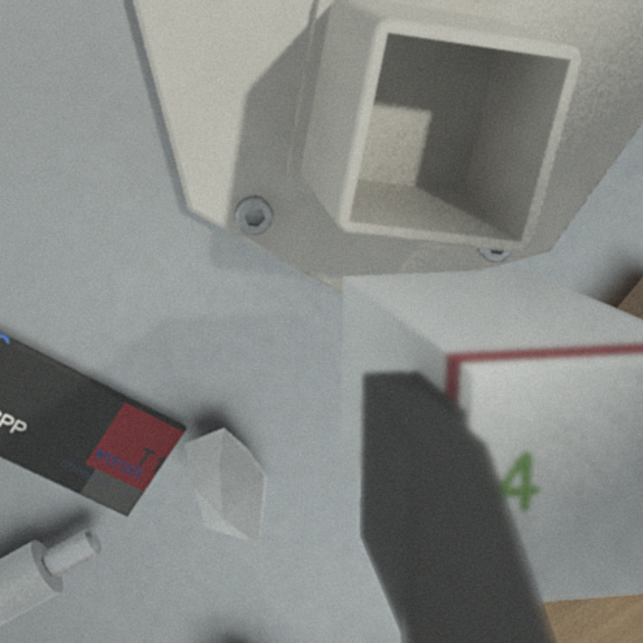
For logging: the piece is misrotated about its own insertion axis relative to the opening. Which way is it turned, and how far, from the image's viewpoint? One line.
counterclockwise 9 degrees

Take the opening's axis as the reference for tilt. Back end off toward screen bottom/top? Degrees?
Toward screen top, 10°

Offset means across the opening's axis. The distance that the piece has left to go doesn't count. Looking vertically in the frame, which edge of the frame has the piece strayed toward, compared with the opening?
The bottom edge

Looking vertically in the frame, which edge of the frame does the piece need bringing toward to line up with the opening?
The top edge

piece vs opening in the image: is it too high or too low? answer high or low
low

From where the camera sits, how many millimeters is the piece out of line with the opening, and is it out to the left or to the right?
6.0 mm, to the left
